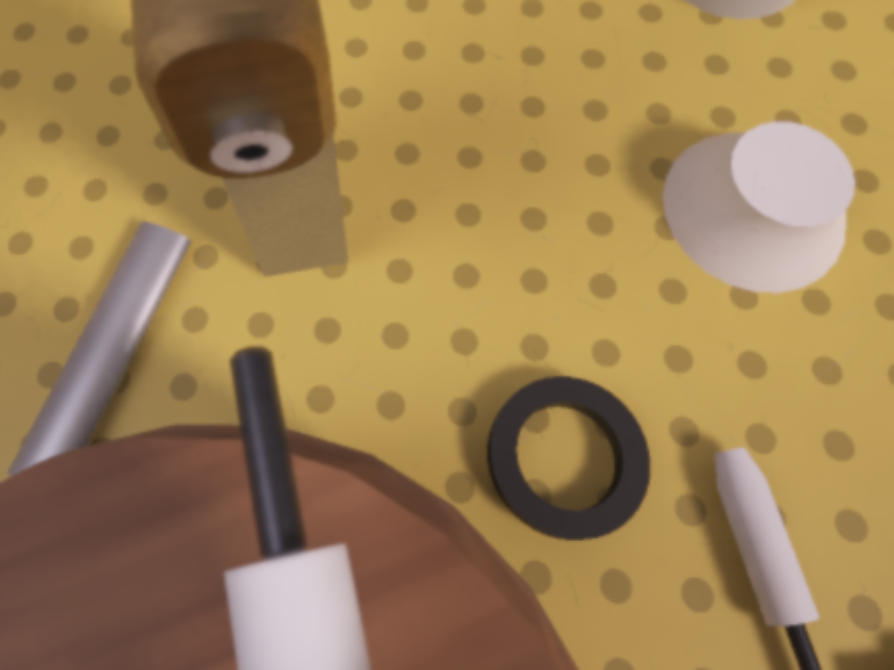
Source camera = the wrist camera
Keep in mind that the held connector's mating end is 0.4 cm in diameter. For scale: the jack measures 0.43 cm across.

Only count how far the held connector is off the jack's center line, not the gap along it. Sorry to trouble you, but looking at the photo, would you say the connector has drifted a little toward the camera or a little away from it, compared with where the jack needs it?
toward

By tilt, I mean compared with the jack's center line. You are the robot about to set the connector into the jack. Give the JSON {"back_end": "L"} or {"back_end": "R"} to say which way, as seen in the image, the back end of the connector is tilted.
{"back_end": "R"}

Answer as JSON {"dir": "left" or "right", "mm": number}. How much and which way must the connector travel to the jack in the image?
{"dir": "right", "mm": 2.8}

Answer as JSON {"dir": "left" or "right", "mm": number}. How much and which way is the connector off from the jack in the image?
{"dir": "left", "mm": 2.8}
